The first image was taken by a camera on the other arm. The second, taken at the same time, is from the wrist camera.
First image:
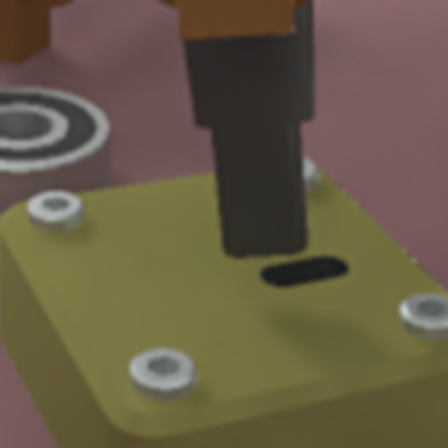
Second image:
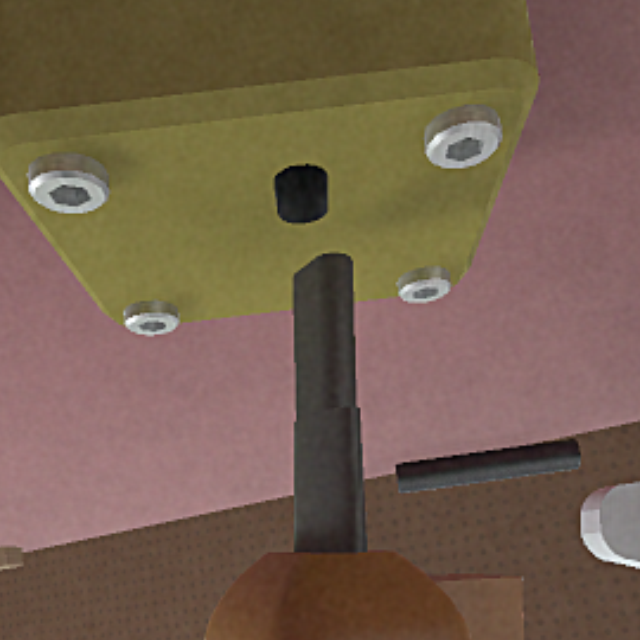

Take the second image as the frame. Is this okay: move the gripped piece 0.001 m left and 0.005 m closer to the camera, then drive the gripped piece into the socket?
Not yet. Tilt the gripped piece's rear end 6 degrees right and 6 degrees closer to the camera, pivoting on its tip. Roll it 26 degrees counterclockwise, as seen from its rear end. Then make that move, and slide it straight in.
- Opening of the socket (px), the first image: (304, 271)
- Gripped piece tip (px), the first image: (265, 249)
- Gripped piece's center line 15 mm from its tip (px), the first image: (253, 100)
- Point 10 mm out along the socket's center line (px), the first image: (313, 179)
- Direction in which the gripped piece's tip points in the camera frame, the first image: [0.09, 0.96, 0.28]
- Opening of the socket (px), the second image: (302, 196)
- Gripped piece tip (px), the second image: (321, 267)
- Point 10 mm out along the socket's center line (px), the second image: (317, 312)
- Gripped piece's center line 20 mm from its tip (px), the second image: (327, 496)
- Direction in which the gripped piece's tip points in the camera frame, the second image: [-0.03, -1.00, 0.03]
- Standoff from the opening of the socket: 0.004 m
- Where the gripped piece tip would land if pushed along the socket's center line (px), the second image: (316, 224)
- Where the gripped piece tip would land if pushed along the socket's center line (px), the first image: (262, 285)
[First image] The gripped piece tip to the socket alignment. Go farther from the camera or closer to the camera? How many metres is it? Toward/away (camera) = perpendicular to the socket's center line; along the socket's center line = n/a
0.003 m farther
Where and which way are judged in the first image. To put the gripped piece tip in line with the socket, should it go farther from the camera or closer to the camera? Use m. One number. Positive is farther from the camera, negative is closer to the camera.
0.003
